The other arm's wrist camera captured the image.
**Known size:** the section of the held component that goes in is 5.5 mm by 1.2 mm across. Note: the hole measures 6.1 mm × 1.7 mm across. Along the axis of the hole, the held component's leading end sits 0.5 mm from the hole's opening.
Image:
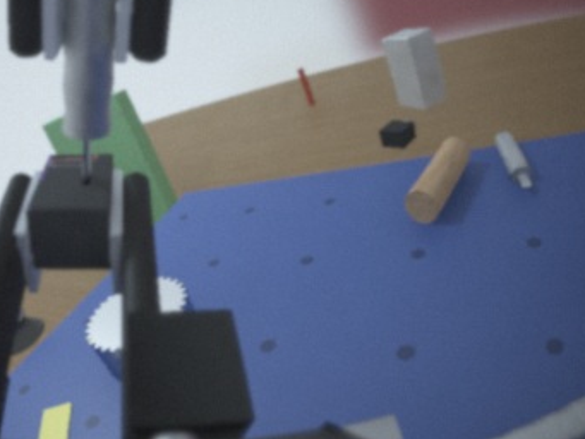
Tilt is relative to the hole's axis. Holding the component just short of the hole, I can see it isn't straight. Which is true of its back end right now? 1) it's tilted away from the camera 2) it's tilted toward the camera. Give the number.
2
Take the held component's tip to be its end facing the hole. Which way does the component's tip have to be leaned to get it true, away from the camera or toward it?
Toward
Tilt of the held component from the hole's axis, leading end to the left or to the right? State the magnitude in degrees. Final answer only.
3° left
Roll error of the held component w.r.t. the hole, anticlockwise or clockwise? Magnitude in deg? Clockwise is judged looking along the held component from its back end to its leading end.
Unclear from this view: probably between 33° clockwise and 2° anticlockwise. I'd look again from closer, or from another side.
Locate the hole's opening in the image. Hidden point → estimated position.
(86, 179)
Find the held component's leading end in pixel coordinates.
(86, 175)
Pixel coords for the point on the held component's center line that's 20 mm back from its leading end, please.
(88, 97)
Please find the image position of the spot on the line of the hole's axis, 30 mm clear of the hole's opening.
(82, 51)
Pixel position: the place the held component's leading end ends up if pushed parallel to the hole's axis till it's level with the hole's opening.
(87, 177)
